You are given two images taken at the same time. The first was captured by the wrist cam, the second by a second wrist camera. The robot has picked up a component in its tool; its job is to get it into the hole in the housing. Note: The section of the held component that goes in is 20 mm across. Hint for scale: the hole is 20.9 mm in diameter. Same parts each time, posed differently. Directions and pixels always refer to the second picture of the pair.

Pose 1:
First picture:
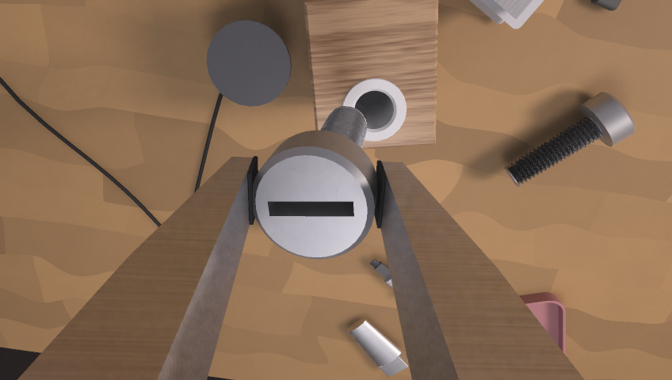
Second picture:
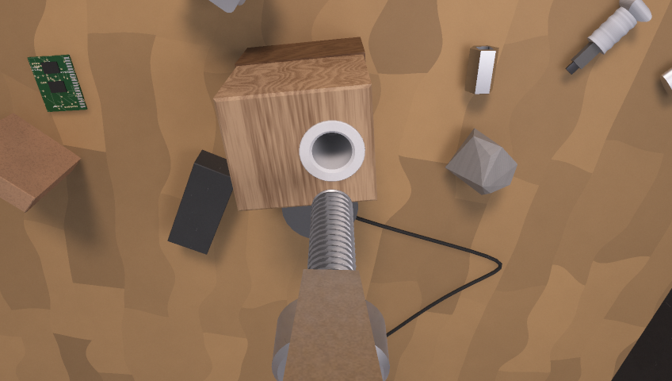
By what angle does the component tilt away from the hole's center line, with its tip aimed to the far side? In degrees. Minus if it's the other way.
-7.2
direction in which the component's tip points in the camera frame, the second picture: [0.01, -0.59, 0.81]

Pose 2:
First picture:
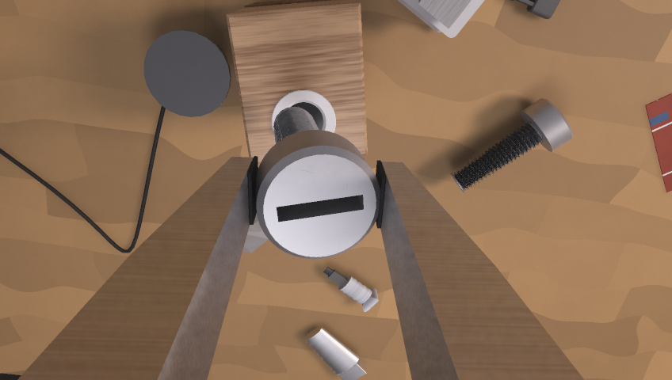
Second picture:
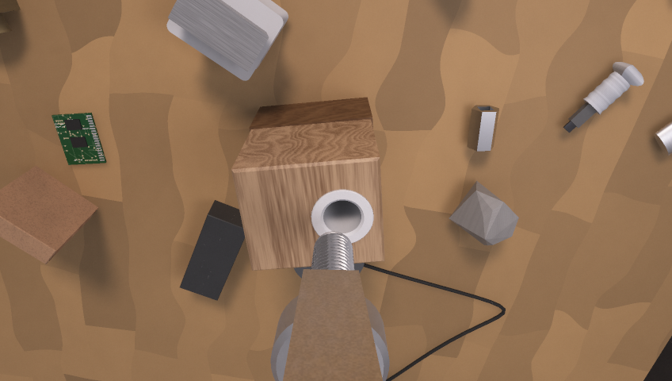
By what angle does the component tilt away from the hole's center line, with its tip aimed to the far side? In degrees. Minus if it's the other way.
+8.6
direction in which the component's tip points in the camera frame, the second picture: [0.02, -0.30, 0.95]

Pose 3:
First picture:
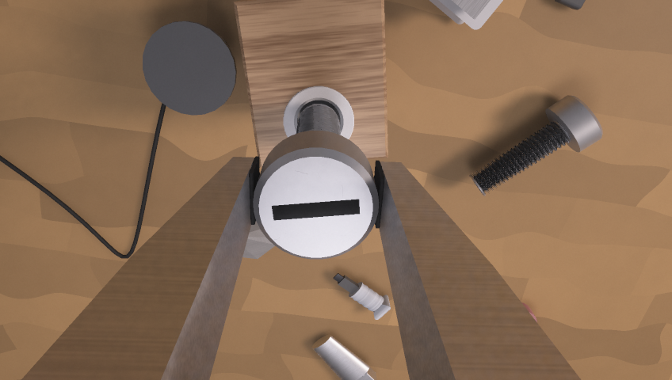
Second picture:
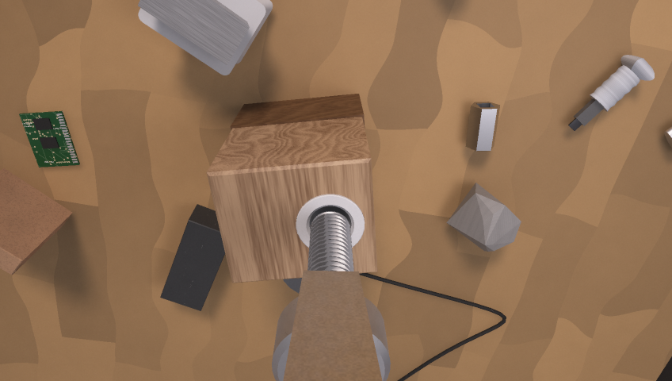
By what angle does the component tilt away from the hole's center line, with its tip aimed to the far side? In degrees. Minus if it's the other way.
0.0
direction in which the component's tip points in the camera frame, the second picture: [0.00, -0.44, 0.90]

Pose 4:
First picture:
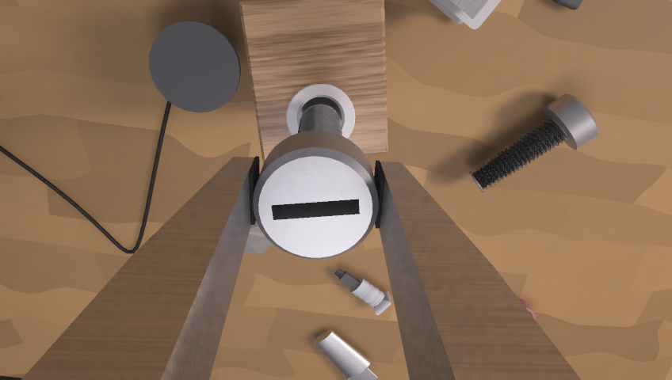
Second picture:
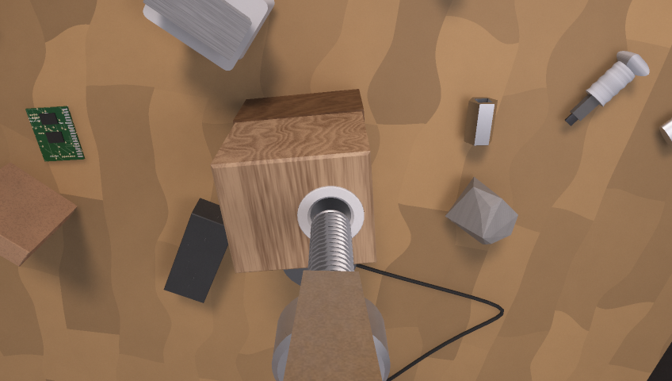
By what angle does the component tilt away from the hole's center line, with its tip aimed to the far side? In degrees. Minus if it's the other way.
-0.4
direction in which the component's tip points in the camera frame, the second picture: [0.00, -0.45, 0.89]
